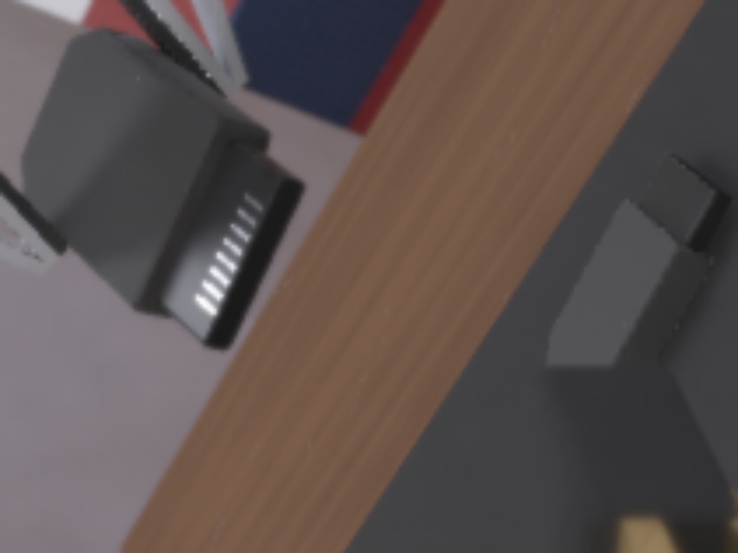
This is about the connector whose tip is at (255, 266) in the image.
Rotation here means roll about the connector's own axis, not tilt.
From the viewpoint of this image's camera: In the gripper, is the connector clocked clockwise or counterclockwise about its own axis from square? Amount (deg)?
Counterclockwise, 29°

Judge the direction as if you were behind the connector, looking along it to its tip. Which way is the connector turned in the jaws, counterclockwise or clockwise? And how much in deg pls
Clockwise, 29°
